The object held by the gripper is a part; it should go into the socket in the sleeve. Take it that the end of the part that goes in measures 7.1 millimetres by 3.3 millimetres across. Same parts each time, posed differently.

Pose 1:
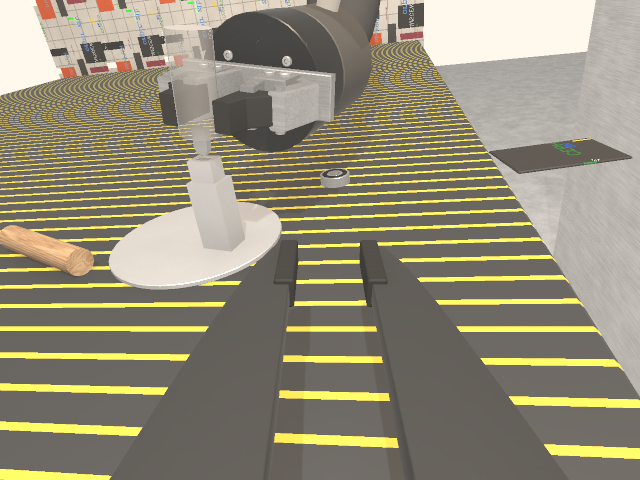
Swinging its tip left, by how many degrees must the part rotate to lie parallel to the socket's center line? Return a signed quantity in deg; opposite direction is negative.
-6

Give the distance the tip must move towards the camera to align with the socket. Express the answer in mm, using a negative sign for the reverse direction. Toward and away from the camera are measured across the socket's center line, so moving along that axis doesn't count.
-2
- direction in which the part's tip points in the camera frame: [-0.02, 0.85, 0.53]

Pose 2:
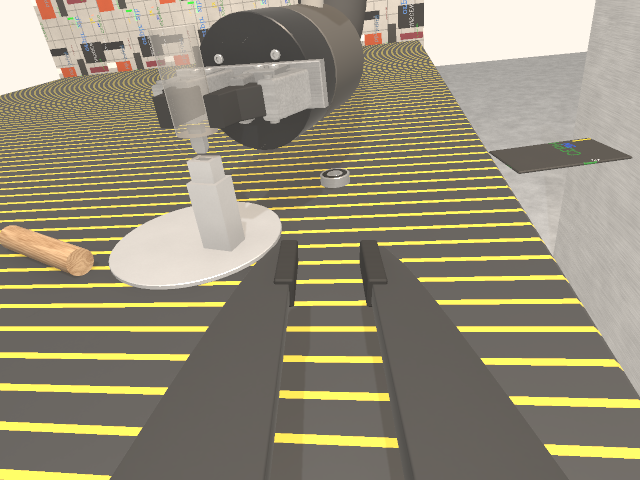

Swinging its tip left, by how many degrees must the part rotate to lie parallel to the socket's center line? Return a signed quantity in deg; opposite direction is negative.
0

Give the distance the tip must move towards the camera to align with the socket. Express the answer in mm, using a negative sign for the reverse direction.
0
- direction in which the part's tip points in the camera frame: [0.11, 0.87, 0.48]

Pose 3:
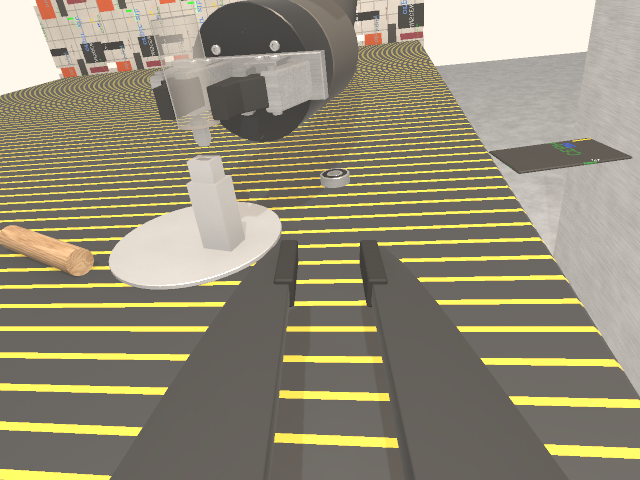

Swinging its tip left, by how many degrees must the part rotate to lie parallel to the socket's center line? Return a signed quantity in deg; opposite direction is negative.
0

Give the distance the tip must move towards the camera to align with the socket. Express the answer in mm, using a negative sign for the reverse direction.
-1
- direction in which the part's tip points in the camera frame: [0.13, 0.89, 0.44]

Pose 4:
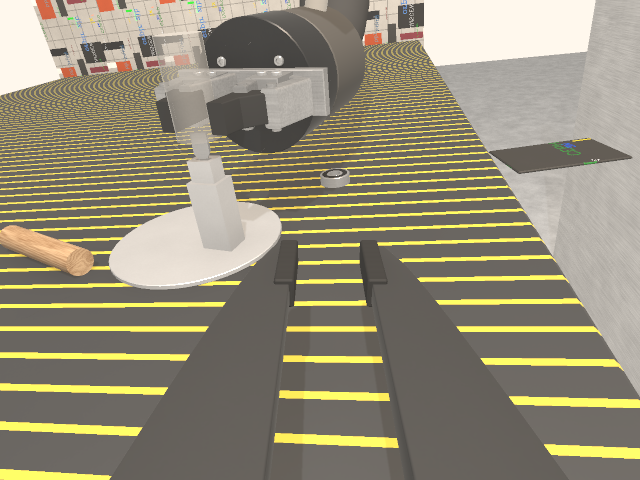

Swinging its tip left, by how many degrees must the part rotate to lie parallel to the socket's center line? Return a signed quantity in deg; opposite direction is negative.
-2

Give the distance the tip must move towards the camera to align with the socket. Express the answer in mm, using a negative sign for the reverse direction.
0
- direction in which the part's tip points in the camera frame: [0.07, 0.86, 0.50]

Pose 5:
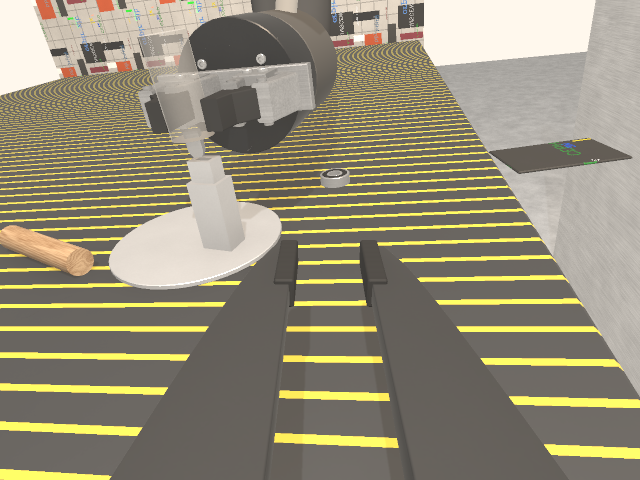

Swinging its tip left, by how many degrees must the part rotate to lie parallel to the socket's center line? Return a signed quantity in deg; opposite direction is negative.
2

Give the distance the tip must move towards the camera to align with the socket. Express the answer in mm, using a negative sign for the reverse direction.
0
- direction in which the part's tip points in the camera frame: [0.15, 0.86, 0.49]
